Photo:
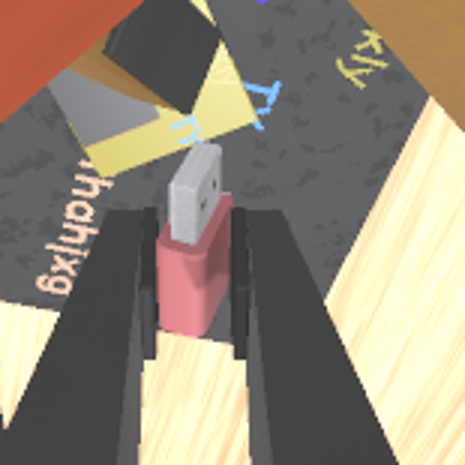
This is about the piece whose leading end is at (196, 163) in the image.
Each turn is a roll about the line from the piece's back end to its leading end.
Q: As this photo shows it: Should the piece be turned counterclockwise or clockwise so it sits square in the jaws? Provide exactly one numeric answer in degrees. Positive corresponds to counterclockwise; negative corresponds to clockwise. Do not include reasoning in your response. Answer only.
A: +20
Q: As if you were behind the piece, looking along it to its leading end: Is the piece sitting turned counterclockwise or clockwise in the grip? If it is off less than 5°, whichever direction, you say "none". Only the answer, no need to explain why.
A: counterclockwise
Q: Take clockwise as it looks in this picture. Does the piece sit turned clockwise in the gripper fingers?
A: yes
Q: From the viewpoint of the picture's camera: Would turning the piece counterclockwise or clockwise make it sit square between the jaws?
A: counterclockwise
